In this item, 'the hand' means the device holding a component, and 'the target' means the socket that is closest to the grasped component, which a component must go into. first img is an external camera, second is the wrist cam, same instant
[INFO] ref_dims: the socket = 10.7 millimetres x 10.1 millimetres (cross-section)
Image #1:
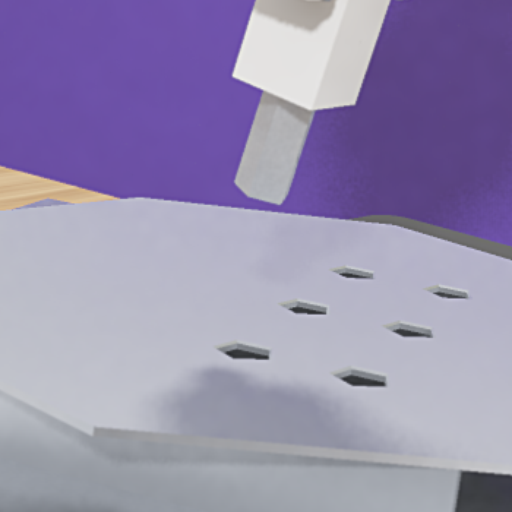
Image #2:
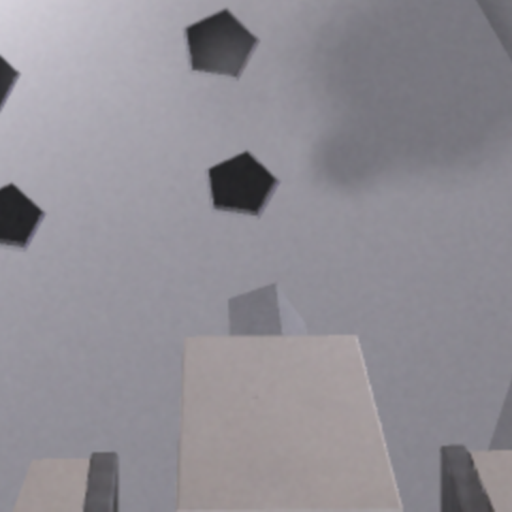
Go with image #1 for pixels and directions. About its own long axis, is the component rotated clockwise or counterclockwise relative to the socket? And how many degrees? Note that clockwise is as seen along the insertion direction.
Clockwise, 7°

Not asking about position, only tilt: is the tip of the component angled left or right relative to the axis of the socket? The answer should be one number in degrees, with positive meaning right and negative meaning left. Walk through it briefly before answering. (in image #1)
Tip at (261, 193)
30 mm back along its center line: (313, 33)
If it were straight, that would be at (281, 24)
The difference has a component of 32.3 px right
At about 5.8 px/mm, that's 32.3 / 5.8 = 5.6 mm
Its back end leans asin(5.6 / 30) = 11° that way, so its tip points left
Answer: -11

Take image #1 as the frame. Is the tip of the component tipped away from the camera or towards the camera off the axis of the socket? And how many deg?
Away, 4°

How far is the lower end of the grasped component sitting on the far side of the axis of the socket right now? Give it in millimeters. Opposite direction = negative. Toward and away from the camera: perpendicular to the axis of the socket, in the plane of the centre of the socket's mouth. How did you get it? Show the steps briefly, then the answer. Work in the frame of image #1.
Image #1: tip at (261, 193), socket at (245, 350)
Image #2: tip at (263, 322), socket at (240, 187)
Let g be the gap along the axis, d the offset away from image #1's camera, and s the offset to the right in image #1
s ≈ -0.5 mm
In image #1 it looks 28.2 mm out along the axis: 0.95 g + 0.31 d = 28.2
In image #2 it looks 1.5 mm across the axis (right is positive): -0.92 d - 0.38 s = 1.5
Solving: g = 30.1 mm, d = -1.4 mm
Answer: -1.4

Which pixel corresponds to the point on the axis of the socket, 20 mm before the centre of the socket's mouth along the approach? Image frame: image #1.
(257, 246)

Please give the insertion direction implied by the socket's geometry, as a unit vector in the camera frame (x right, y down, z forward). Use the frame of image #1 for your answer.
[-0.13, 0.96, 0.26]

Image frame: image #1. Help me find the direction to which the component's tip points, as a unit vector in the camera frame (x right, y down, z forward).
[-0.31, 0.89, 0.32]

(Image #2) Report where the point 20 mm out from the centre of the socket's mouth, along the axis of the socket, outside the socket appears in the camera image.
(247, 271)

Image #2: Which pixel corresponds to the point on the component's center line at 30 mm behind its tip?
(277, 473)

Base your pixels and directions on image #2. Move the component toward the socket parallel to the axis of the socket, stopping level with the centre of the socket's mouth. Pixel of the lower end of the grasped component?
(250, 186)

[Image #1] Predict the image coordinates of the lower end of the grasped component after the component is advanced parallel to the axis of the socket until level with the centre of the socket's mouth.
(242, 352)

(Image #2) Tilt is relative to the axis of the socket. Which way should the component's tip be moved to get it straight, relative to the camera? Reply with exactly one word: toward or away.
toward

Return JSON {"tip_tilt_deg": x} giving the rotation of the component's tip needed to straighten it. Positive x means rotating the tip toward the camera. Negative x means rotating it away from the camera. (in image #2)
{"tip_tilt_deg": 12}

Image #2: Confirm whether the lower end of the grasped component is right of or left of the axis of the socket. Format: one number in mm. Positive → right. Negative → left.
1.5

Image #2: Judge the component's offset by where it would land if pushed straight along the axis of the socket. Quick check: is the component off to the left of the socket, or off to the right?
It's off to the right.
